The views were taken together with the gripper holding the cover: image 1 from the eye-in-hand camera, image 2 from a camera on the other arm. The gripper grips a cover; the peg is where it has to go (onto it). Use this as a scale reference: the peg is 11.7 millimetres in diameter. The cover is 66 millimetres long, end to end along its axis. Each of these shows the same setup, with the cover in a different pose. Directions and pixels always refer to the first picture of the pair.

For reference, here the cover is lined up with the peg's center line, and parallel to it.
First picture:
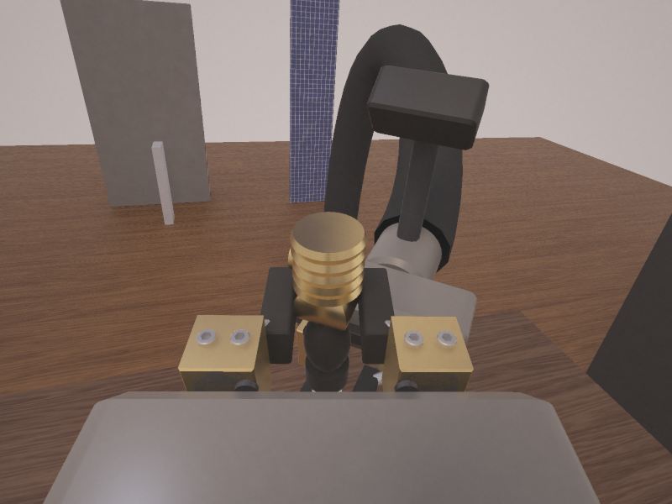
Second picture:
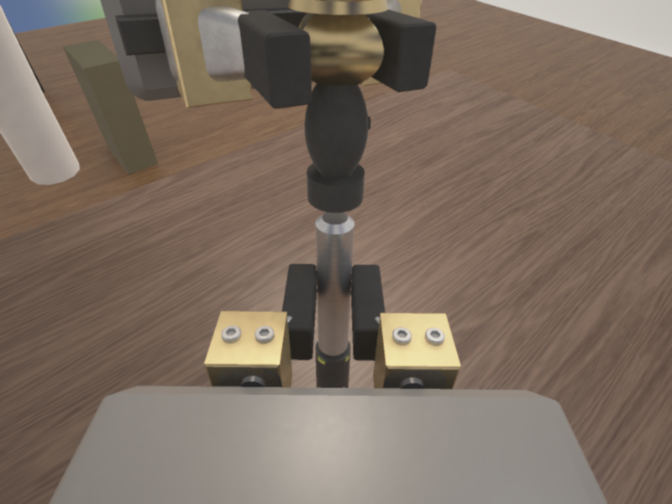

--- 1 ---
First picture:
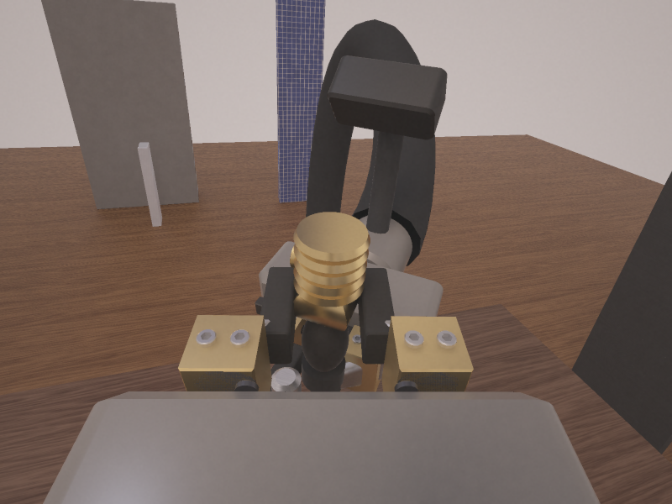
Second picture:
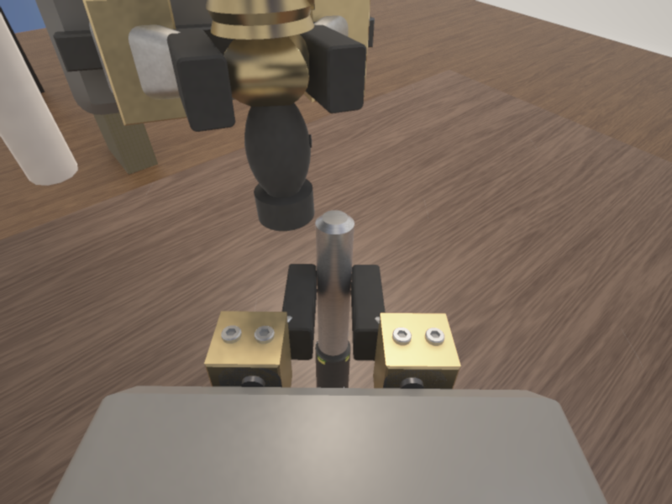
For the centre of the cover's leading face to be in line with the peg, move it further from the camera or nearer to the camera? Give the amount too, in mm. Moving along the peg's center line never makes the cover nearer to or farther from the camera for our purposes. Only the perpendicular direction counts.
Further, 3.1 mm

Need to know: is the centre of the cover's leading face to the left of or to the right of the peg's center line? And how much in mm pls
Right, 14.0 mm

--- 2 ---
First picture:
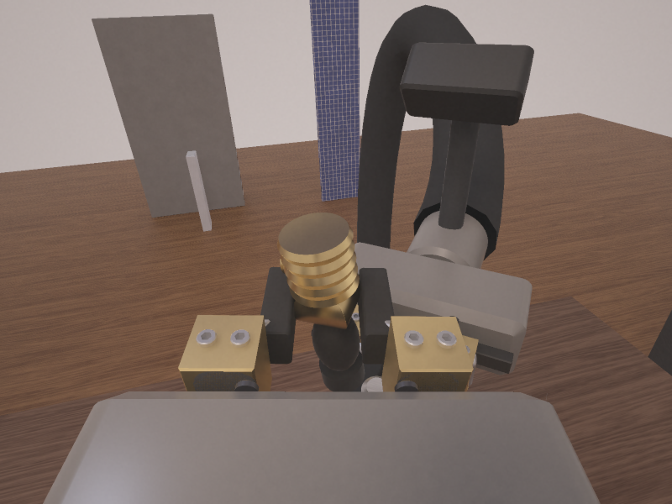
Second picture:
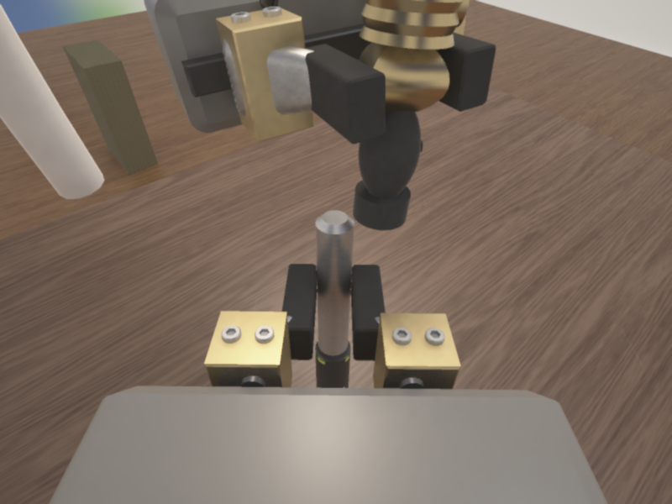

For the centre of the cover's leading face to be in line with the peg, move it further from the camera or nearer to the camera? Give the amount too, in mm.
Nearer, 5.6 mm

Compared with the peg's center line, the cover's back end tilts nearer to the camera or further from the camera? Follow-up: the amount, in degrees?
0°

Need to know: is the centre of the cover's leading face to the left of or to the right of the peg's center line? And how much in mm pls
Left, 11.9 mm
